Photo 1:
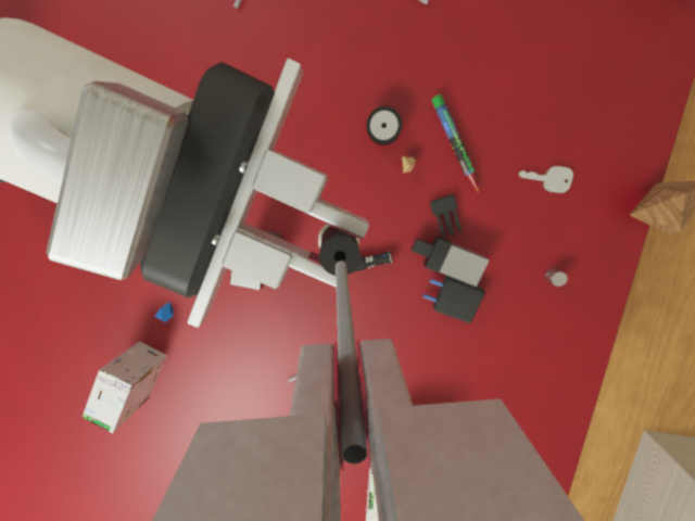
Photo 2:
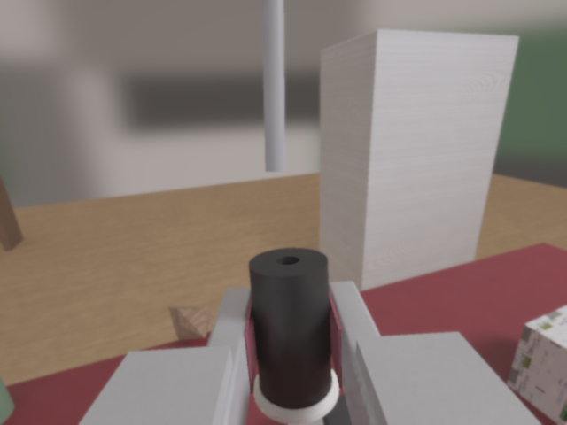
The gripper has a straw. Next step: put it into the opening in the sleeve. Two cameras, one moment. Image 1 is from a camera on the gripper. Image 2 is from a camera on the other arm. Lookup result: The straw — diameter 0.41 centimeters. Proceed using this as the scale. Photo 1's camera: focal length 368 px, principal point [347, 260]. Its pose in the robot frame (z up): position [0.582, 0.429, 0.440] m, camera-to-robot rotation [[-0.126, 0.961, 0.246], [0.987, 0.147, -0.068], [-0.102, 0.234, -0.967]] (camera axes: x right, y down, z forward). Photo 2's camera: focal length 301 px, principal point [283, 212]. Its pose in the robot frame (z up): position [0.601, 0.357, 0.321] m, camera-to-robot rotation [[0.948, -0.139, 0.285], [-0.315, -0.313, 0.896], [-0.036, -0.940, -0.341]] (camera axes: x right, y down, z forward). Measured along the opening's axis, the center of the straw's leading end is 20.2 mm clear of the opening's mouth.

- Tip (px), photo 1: [341, 266]
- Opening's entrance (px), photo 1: [340, 256]
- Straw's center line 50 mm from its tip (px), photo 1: [346, 336]
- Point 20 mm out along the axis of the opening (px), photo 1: [341, 270]
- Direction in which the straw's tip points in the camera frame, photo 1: [-0.04, -0.33, 0.94]
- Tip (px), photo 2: [275, 171]
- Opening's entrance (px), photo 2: [288, 260]
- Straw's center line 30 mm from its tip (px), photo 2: [273, 14]
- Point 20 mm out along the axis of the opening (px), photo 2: [282, 171]
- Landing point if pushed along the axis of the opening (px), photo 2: [281, 262]
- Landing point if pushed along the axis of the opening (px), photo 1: [340, 252]
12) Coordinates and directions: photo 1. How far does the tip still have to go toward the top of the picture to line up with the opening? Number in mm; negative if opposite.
-2
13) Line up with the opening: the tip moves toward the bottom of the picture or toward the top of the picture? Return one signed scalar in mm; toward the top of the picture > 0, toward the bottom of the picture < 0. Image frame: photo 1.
-2
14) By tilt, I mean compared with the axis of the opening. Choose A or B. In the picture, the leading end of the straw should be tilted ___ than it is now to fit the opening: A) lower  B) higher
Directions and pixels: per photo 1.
A
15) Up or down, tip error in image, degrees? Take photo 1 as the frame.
Up 3.6°
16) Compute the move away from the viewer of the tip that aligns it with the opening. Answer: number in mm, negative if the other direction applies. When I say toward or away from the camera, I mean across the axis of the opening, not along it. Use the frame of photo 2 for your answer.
1
